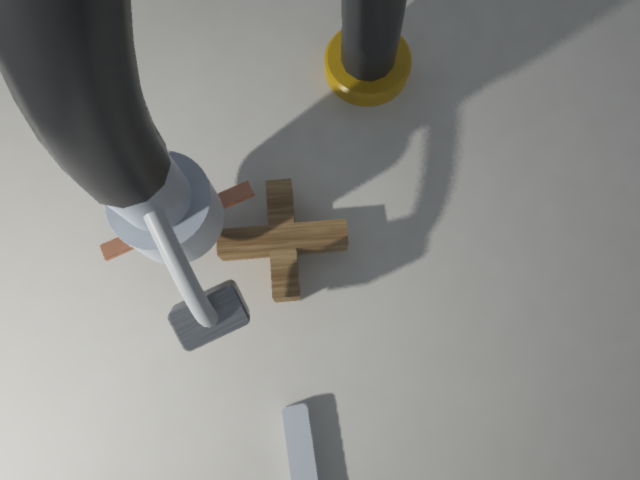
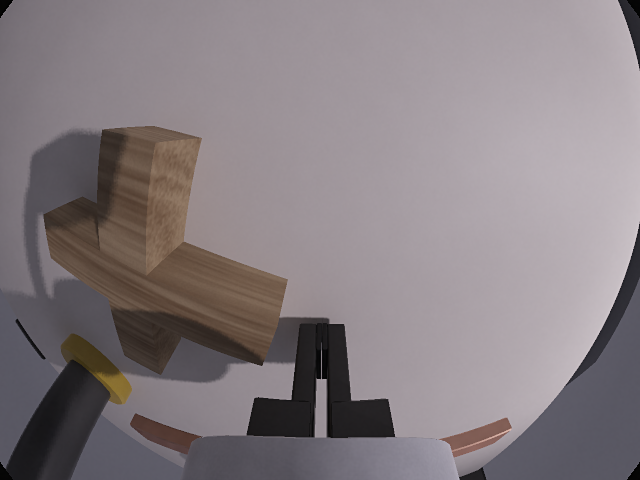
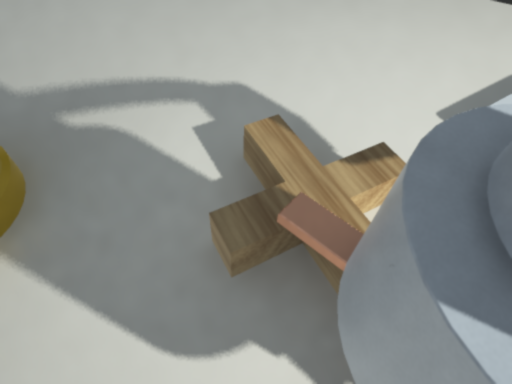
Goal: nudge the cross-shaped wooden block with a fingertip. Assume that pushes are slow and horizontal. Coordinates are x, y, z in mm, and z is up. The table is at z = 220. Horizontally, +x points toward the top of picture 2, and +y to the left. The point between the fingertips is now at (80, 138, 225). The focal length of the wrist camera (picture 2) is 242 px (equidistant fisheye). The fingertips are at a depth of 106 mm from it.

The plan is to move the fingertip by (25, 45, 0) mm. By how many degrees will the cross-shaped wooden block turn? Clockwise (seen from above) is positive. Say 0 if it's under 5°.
0

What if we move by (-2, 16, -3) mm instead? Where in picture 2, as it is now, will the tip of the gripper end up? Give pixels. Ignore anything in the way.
(288, 338)

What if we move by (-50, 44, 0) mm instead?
(251, 387)
